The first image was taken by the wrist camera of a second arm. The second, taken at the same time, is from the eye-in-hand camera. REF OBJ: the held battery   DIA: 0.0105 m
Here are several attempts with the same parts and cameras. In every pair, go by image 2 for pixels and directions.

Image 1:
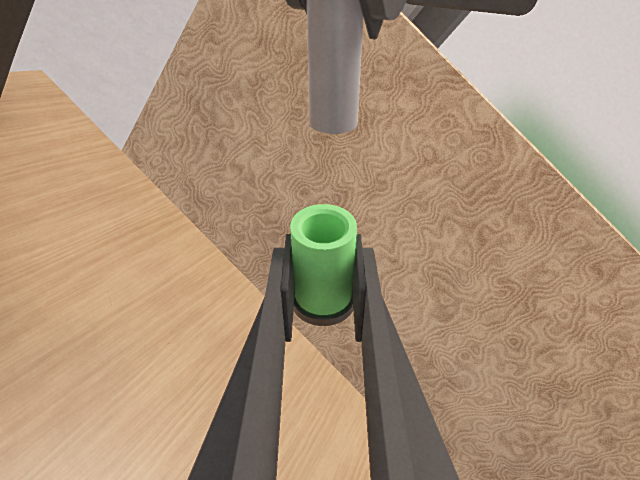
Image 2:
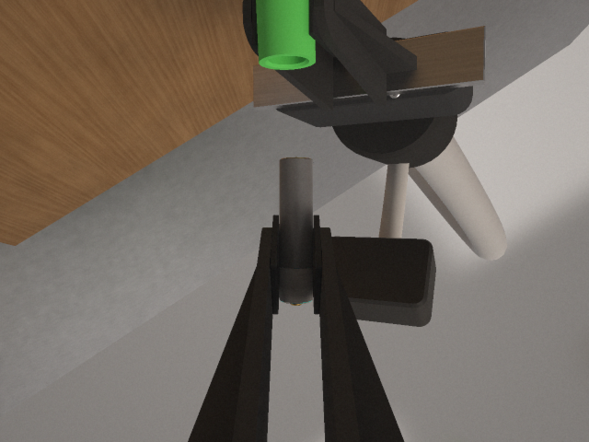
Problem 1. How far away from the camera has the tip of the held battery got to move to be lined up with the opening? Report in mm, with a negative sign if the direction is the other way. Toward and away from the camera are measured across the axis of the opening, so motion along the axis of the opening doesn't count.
1.3

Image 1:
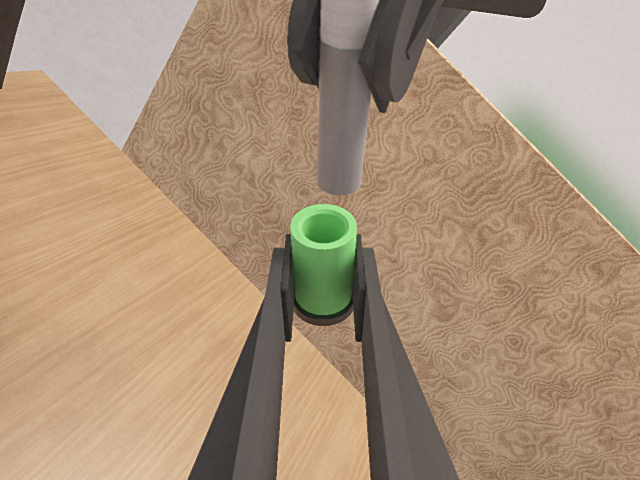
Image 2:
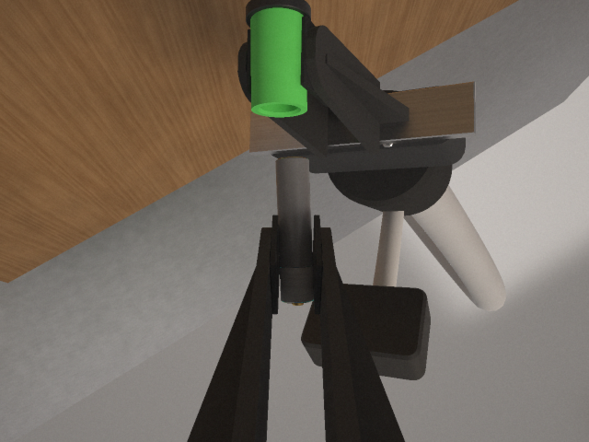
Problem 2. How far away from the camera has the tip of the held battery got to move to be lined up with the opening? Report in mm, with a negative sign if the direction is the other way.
0.0

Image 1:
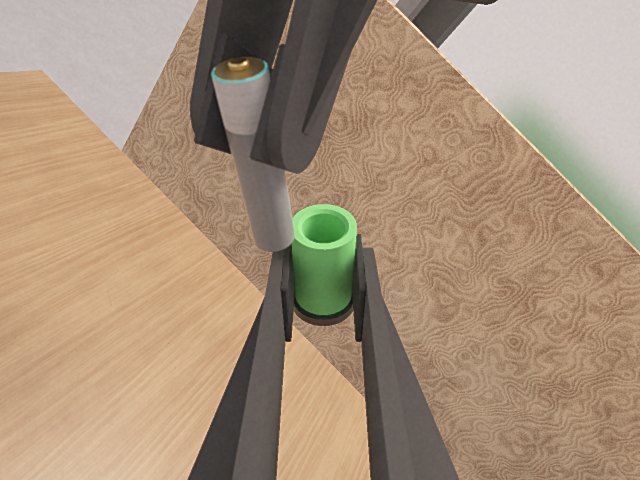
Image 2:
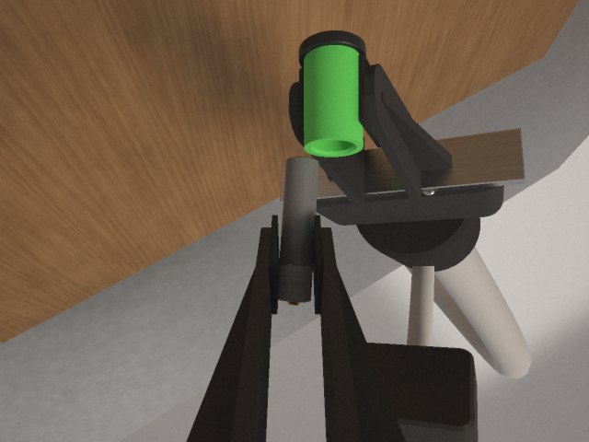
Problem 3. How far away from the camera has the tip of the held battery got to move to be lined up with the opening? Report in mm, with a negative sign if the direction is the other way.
-9.7
